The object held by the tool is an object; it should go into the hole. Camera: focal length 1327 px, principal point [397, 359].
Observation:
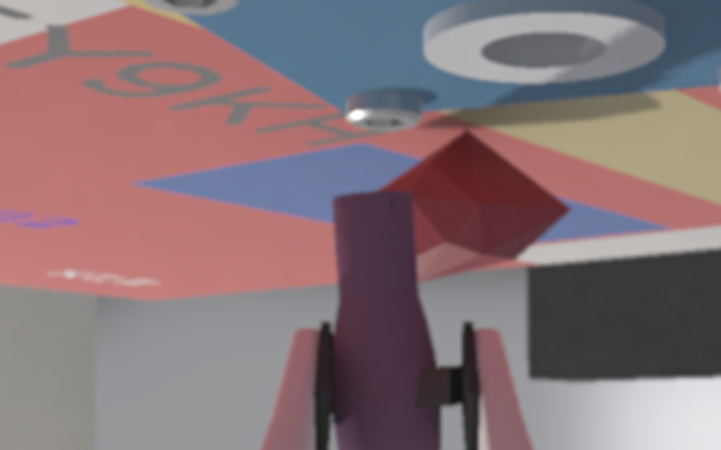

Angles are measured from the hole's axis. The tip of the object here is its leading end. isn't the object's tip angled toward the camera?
yes
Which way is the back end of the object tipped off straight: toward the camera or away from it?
The back end is tipped away from the camera.
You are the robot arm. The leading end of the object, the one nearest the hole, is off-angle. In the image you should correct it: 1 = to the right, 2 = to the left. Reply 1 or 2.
1
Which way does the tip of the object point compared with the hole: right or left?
Left
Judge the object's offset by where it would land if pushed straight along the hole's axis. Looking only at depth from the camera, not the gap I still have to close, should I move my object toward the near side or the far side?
Toward the near side.
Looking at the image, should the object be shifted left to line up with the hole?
No
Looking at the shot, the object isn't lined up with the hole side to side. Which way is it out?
Left
